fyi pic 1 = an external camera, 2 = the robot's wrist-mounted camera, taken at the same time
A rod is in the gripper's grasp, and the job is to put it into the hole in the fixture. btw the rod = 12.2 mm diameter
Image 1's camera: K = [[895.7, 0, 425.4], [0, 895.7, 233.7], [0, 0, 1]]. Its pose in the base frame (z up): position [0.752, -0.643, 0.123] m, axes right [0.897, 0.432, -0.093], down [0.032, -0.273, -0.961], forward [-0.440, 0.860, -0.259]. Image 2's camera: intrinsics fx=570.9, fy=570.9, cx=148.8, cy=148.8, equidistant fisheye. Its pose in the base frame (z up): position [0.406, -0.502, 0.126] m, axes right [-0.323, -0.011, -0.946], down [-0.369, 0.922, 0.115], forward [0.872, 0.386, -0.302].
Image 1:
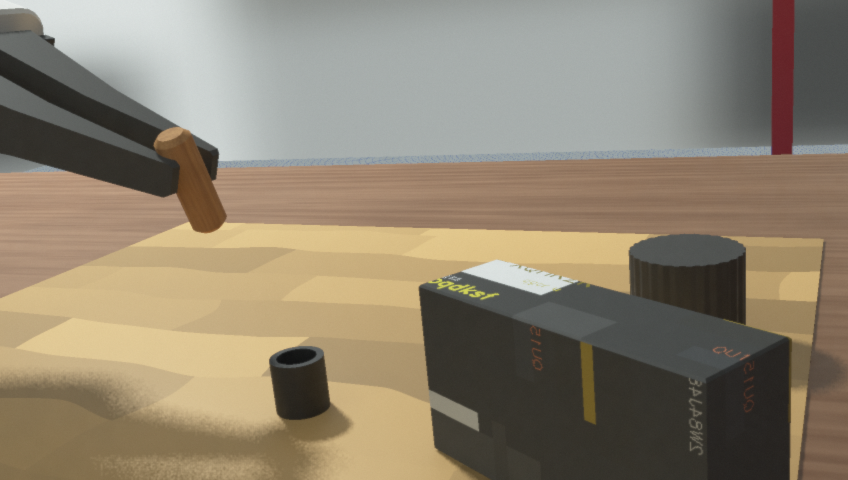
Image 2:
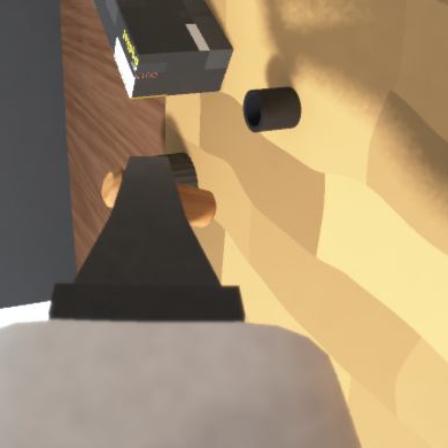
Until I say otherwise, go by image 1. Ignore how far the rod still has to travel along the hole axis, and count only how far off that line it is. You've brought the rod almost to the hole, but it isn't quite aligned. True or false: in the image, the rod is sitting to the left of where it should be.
True
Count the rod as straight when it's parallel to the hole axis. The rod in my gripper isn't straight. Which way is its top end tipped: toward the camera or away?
Toward the camera.
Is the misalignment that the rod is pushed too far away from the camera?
Yes
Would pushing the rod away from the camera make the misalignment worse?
Yes
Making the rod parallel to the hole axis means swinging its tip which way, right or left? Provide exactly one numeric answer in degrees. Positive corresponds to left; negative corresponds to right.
12
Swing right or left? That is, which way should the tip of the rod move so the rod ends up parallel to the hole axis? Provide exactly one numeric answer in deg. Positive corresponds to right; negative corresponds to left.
-12
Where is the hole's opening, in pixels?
(296,356)
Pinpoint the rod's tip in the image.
(211,225)
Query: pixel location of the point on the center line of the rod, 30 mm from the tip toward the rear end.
(177,151)
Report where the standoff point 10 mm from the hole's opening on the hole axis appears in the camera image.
(292,326)
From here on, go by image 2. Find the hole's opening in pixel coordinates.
(253,111)
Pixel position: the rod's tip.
(209,210)
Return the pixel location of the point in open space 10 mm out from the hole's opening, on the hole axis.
(230,113)
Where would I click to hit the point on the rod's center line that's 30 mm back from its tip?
(126,190)
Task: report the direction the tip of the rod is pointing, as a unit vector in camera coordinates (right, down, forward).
[0.88, 0.25, 0.40]
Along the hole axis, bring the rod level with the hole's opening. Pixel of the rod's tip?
(303,193)
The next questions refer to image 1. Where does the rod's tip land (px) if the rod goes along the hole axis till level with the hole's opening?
(227,326)
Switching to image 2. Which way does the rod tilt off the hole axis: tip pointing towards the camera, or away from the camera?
away
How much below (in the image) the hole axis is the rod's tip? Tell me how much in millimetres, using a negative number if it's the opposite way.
33.1
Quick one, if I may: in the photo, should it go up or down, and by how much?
Up, 33.1 mm
